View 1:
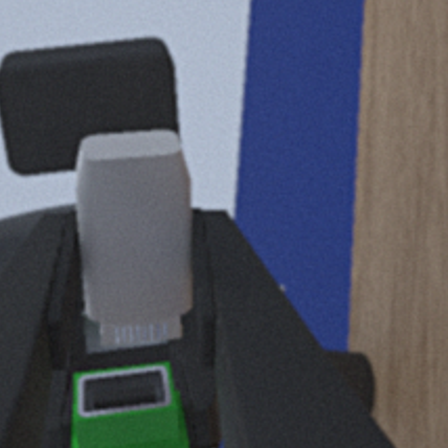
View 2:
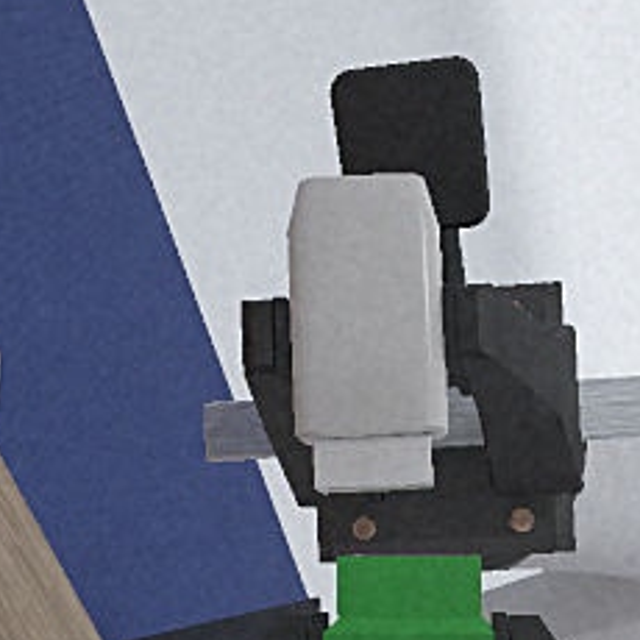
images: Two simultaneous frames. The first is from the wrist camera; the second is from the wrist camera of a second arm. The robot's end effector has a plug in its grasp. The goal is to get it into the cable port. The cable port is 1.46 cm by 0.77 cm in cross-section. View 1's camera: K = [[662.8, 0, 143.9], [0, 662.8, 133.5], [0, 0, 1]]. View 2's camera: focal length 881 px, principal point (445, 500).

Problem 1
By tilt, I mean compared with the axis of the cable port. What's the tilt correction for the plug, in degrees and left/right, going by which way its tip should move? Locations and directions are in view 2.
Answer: 2.7° left
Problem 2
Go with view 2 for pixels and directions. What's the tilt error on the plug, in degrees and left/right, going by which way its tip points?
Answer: 2.7° right
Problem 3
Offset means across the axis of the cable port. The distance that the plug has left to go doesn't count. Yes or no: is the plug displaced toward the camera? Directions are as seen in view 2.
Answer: Yes
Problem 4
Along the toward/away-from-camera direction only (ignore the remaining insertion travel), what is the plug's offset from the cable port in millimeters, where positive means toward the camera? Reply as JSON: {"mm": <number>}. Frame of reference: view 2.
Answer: {"mm": 6}
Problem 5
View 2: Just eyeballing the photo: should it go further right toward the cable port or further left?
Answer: It should go further right.
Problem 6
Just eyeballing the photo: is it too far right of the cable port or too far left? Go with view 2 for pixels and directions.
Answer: It's too far left.
